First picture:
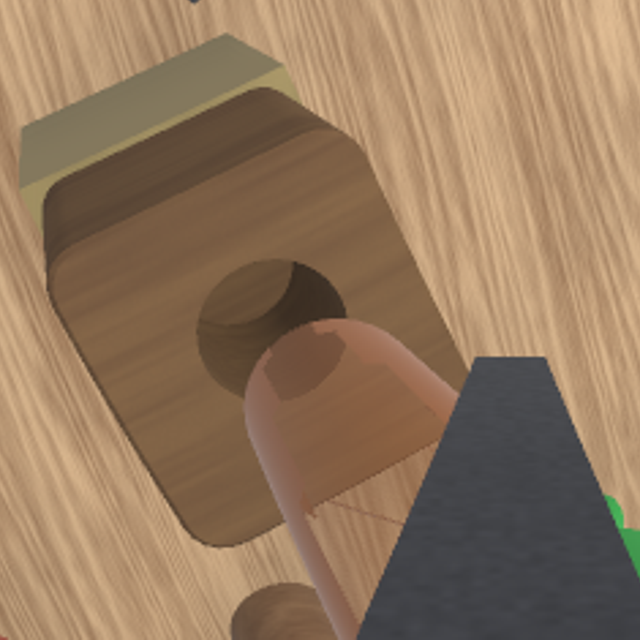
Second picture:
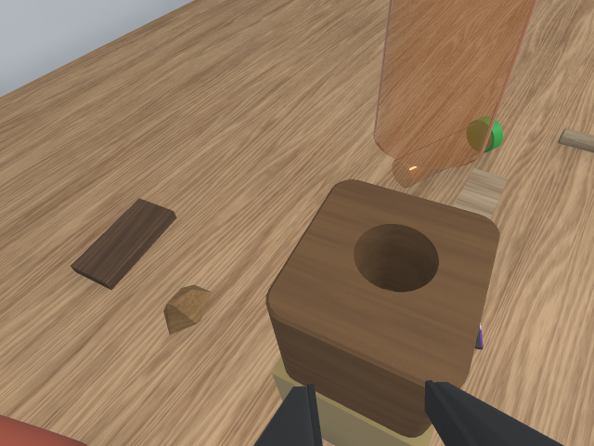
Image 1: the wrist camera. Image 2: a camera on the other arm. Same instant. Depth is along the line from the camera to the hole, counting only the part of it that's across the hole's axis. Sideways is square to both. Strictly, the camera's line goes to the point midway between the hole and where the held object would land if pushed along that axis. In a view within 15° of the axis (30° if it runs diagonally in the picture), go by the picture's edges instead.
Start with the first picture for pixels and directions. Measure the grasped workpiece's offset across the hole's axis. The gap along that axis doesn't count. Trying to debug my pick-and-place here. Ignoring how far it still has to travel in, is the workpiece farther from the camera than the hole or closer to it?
Closer
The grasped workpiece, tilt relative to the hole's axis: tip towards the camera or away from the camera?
Away
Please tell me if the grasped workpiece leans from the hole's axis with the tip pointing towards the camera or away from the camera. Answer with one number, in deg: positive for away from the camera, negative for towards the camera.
8
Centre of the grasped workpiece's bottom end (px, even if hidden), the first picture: [335, 405]
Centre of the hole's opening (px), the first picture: [273, 332]
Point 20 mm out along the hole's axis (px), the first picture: [298, 371]
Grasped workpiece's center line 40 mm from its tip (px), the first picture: [404, 499]
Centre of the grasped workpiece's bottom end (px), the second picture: [426, 141]
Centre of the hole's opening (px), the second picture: [395, 255]
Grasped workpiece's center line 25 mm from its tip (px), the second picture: [451, 32]
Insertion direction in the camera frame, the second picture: [0.08, 0.64, 0.76]
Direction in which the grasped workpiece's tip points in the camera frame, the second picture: [0.03, 0.74, 0.68]
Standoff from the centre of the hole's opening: 45 mm
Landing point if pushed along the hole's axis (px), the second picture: [402, 248]
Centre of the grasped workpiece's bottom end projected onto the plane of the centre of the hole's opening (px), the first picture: [270, 311]
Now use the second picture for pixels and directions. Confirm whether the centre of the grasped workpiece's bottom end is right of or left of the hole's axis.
Right
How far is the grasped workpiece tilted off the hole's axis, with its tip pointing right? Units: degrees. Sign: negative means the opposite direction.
0
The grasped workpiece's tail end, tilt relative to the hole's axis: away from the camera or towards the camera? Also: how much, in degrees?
Away, 8°
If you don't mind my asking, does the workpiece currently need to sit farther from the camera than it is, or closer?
closer
